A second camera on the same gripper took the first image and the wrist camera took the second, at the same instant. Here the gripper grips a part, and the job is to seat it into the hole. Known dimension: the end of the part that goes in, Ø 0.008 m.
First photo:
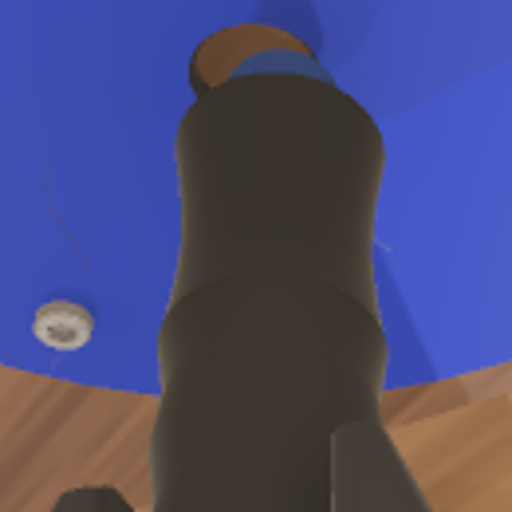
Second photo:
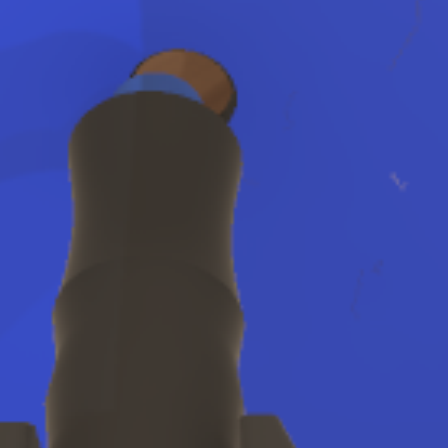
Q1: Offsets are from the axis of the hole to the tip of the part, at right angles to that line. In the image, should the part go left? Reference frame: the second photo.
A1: No
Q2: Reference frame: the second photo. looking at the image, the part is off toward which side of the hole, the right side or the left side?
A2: the left side
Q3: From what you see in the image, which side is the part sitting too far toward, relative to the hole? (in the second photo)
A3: The left
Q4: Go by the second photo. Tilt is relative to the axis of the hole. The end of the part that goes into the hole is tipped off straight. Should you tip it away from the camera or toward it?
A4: away
